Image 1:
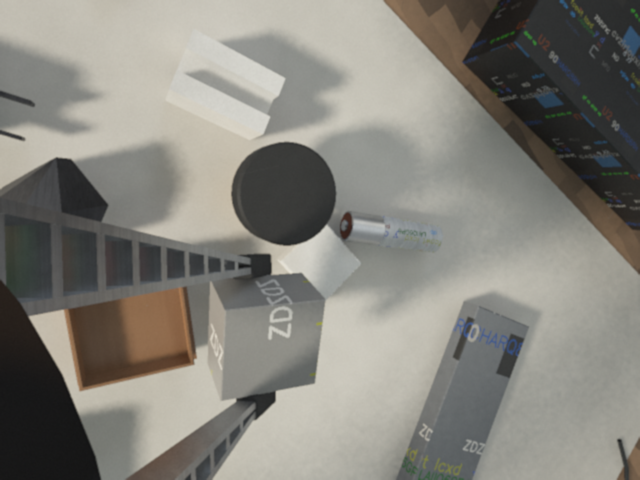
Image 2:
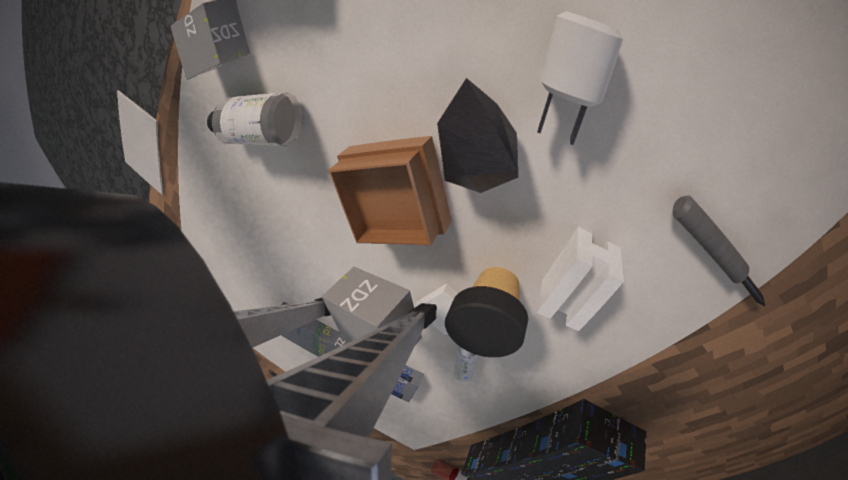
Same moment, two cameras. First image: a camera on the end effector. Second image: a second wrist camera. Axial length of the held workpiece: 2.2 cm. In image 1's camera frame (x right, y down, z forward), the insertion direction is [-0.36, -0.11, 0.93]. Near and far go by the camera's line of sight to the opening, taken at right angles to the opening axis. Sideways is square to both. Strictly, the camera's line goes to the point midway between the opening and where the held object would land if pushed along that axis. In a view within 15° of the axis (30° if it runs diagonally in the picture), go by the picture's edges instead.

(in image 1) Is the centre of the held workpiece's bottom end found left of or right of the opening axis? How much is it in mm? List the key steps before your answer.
Leading end at (254, 317), opening at (130, 326)
Gap along the axis ≈ 15.9 mm
Pushed straight in, it lands at (245, 306)
Its miss has a component of 112.9 px right
Scale that way ≈ 2.73 px/mm
Offset = 112.9 / 2.73 = 41.4 mm
Answer: 41.4 mm right

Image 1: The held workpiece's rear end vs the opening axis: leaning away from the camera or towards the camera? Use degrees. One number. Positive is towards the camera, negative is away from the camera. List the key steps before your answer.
If it were straight, the held workpiece would be seen about 20° from end-on
It's seen about 34° from end-on
Its rear end leans 34 - 20 = 14° away from the camera, so its leading end points towards the camera
Answer: -14

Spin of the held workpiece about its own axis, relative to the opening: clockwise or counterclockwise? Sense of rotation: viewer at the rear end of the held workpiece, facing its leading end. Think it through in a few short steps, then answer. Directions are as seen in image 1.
Across its leading end, its midline runs from (208, 322) to (297, 312)
Matched to the opening, that would run from (208, 327) to (297, 307)
So it's rolled about 7° clockwise
Answer: clockwise

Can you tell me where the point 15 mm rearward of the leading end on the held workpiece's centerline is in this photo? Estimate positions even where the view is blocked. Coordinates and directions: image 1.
(267, 338)

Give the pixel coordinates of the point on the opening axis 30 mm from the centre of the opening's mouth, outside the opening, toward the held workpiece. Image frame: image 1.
(129, 352)

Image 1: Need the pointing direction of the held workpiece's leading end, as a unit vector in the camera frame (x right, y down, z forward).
[-0.40, -0.35, 0.85]

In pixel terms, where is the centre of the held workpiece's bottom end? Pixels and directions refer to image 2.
(388, 302)

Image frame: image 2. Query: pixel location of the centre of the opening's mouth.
(378, 207)

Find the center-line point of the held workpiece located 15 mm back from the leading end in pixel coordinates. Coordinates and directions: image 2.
(368, 323)

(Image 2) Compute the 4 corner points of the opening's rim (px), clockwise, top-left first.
(330, 172), (406, 164), (427, 243), (357, 241)

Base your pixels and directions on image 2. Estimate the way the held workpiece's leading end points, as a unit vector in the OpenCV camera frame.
[0.57, -0.58, 0.59]

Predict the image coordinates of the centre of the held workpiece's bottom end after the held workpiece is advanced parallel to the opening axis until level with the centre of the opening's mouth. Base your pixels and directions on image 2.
(401, 280)

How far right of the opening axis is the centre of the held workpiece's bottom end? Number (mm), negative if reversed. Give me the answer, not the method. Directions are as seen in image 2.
28.7

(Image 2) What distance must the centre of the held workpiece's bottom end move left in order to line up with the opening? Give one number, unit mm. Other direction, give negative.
28.7
